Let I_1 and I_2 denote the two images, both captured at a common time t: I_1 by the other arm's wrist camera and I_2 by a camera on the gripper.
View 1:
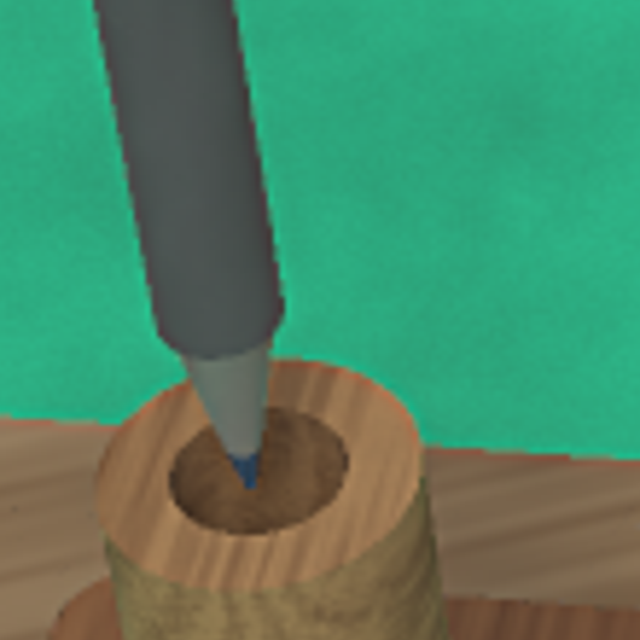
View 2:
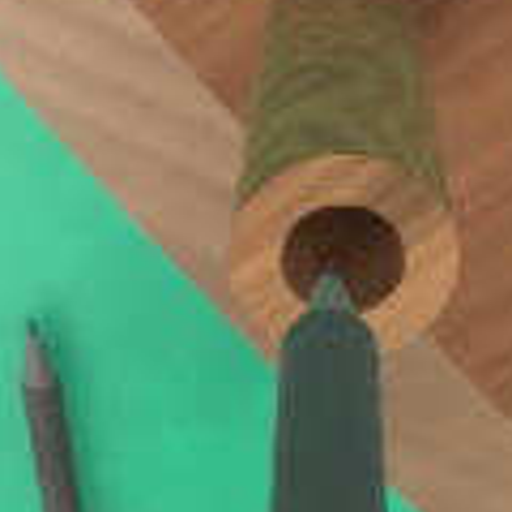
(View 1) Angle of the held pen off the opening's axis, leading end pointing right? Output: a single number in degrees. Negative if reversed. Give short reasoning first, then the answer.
Leading end at (250, 484)
30 mm back along its center line: (183, 108)
If it were straight, that would be at (183, 108)
The difference has a component of 0.4 px left
At about 17.41 px/mm, that's 0.4 / 17.41 = 0.0 mm
Its tail end leans asin(0.0 / 30) = 0° that way
Answer: 0
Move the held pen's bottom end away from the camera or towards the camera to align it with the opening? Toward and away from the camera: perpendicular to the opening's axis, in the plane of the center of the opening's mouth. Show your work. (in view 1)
View 1: leading end at (250, 484), opening at (258, 470)
View 2: leading end at (329, 268), opening at (343, 260)
Let g be the gap along the axis, d the offset away from view 1's camera, and s the offset to the right in view 1
s ≈ -0.7 mm
In view 1 it looks -0.7 mm out along the axis: 0.73 g + 0.68 d = -0.7
In view 2 it looks 0.7 mm out along the axis: 0.47 g - 0.76 d + 0.46 s = 0.7
Solving: g = 0.2 mm, d = -1.2 mm
Answer: Away
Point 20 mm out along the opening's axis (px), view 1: (215, 226)
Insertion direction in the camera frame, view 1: [0.09, 0.81, 0.58]
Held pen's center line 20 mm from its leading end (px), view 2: (329, 390)
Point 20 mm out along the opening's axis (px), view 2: (345, 381)
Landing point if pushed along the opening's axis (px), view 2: (329, 267)
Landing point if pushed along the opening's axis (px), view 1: (250, 486)
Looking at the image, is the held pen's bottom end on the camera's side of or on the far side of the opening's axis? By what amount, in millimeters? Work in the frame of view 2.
0.7 mm to the far side
